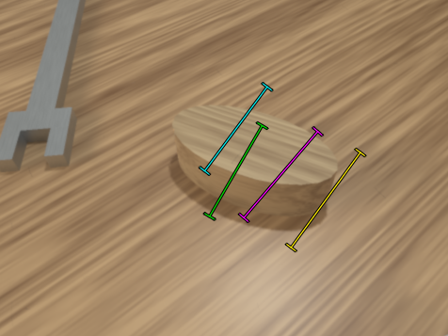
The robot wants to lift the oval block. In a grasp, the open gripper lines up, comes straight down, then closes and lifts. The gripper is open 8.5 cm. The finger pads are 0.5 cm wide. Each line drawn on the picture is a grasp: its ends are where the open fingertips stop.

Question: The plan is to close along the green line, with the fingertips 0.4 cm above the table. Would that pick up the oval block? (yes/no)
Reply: yes
